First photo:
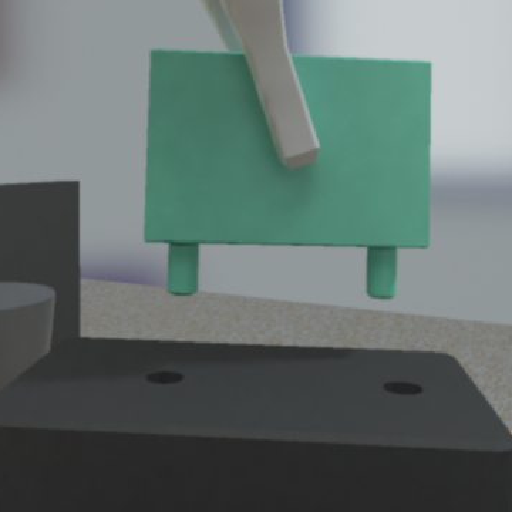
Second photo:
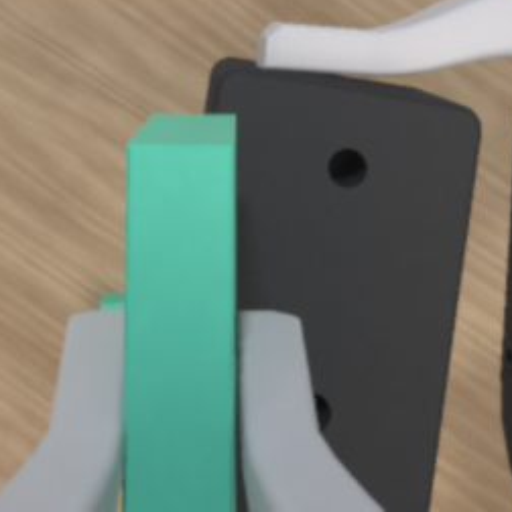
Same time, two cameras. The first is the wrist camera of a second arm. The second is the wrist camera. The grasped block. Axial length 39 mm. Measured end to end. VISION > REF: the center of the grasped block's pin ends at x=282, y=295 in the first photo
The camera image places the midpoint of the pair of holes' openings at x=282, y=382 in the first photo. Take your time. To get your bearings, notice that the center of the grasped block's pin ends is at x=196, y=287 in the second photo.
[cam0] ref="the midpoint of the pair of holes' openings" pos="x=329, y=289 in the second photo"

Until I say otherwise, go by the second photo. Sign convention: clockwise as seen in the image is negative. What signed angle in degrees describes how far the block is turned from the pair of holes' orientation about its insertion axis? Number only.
9

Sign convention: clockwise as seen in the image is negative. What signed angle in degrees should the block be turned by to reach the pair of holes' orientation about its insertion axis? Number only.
-9

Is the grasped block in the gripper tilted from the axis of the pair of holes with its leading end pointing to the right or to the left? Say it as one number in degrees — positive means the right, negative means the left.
3

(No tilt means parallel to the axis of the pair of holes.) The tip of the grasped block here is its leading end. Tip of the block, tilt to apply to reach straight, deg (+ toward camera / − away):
2°

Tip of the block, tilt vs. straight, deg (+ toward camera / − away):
-2°

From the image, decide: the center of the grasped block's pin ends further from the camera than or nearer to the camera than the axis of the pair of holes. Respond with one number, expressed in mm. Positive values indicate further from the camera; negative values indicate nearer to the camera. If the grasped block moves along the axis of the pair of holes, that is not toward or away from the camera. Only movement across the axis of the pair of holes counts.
-7

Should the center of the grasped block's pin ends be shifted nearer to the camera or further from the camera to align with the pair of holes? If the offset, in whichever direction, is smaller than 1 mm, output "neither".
Further
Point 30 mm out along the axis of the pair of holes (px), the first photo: x=286, y=167
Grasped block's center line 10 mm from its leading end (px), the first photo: x=284, y=234
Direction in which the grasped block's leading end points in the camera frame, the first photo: [-0.03, 1.00, -0.06]
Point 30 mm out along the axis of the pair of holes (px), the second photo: x=368, y=367
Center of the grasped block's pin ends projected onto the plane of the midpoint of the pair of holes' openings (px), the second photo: x=196, y=270
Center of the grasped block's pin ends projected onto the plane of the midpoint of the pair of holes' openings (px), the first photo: x=281, y=346

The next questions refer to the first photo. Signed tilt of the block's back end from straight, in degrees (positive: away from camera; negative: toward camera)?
+3°

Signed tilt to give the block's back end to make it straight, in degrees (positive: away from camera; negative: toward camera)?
-3°
